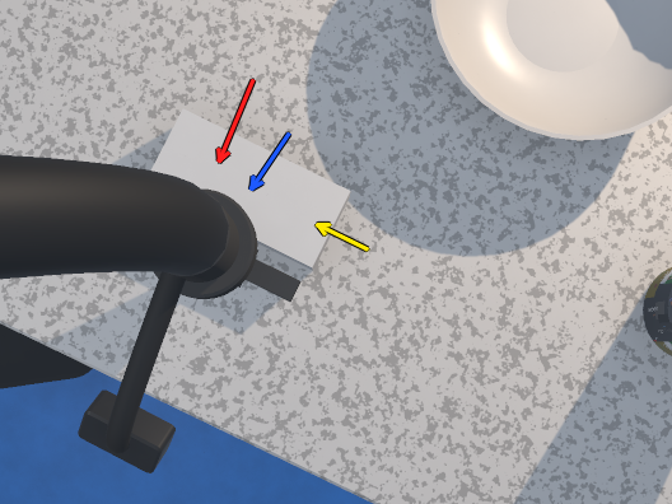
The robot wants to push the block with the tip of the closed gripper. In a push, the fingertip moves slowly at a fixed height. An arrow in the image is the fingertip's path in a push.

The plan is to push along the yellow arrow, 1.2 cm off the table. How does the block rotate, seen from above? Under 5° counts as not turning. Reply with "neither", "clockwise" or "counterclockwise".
neither
